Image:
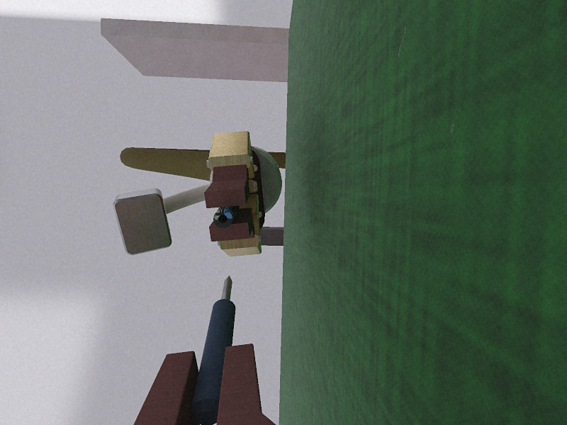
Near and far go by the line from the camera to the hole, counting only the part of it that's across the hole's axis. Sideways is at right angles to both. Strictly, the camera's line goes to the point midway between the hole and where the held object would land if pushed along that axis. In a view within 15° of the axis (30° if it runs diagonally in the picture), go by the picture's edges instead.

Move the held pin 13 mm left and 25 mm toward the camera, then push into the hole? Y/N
No. Swing the held pin's back end 5° left and 4° toward the camera, pivoting on its tip. Then make that move, and slide it straight in.
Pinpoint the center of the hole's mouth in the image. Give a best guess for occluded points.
(222, 219)
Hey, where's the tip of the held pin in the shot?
(229, 276)
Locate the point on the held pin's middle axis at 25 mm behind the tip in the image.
(224, 306)
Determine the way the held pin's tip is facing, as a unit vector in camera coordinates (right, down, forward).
[-0.09, -0.31, 0.95]
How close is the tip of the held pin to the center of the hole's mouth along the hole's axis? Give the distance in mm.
3 mm
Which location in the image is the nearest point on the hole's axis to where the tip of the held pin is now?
(221, 220)
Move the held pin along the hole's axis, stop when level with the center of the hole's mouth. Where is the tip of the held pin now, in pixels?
(230, 273)
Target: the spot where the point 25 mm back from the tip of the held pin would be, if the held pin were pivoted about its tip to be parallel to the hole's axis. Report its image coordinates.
(221, 302)
